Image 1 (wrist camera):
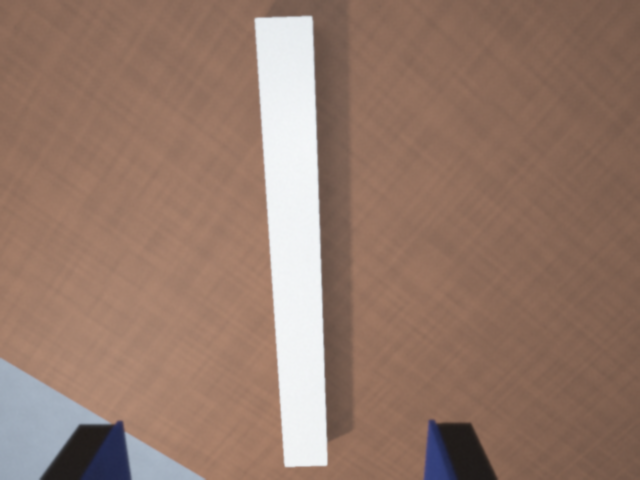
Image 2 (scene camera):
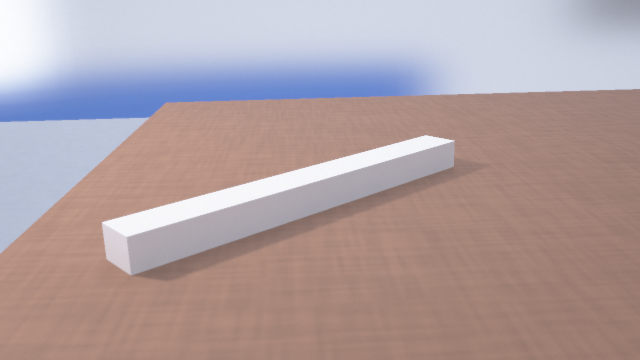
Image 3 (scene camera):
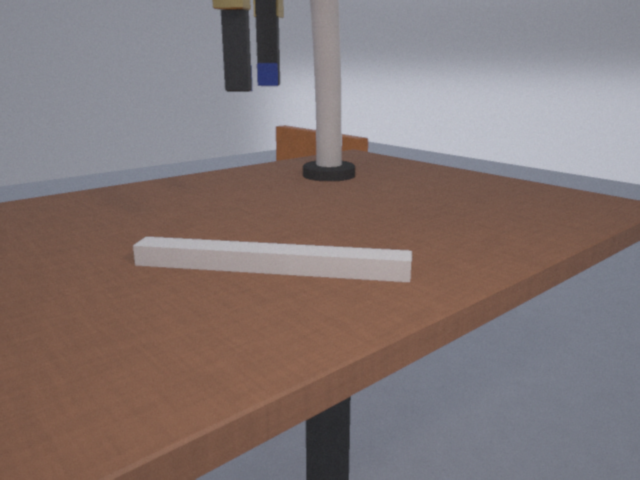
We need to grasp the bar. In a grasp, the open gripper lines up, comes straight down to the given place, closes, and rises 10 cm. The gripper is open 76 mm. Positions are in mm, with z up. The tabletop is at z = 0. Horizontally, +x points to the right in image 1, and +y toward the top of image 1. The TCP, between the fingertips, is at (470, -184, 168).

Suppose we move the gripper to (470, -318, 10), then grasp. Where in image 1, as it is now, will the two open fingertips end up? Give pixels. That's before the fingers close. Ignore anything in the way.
(244, 444) and (358, 444)

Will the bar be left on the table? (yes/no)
no
